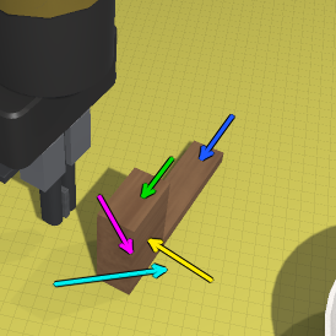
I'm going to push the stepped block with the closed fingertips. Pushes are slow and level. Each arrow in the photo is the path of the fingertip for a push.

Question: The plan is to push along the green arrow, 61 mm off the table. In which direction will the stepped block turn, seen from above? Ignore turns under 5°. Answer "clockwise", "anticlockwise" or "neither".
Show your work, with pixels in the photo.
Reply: The push goes from (171, 158) to (143, 195).
In the photo, it goes mostly down.
The center of mass is at (144, 221). Projected to the push's height, it's at (147, 190).
The push's line passes through the center of mass.
Pushing down, through the center of mass, slides it with almost no turn.
Answer: neither
